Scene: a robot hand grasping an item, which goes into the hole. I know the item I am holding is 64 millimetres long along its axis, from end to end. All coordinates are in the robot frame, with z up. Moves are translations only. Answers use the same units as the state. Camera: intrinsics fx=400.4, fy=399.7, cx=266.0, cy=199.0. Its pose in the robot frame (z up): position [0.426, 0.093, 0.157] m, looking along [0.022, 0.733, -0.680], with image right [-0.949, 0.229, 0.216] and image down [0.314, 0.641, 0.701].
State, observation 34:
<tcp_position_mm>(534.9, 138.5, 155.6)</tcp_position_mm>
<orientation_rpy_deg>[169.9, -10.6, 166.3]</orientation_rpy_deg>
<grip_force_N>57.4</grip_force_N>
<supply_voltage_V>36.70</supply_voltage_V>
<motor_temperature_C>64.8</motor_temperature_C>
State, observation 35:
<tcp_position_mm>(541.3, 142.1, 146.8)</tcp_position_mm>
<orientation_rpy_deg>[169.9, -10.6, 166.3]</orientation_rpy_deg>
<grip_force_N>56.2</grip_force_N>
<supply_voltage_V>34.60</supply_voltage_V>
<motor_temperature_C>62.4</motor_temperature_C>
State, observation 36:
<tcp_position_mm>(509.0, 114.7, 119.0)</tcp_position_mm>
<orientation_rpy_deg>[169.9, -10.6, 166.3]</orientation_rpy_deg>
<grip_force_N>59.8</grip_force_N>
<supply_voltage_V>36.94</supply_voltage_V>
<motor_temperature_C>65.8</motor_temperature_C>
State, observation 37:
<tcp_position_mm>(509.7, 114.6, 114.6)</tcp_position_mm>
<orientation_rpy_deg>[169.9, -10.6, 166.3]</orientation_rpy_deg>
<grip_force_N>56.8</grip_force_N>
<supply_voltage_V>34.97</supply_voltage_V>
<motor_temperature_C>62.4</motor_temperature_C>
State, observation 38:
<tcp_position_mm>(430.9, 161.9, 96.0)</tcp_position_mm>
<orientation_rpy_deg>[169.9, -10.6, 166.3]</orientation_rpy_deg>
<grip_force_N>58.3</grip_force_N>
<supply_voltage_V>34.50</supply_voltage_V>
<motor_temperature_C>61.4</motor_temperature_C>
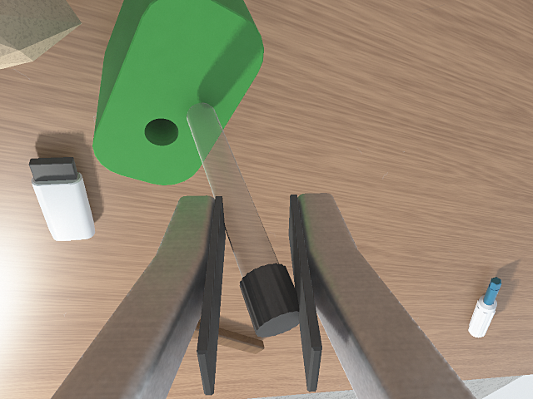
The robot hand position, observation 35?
(541.3, 142.1, 146.8)
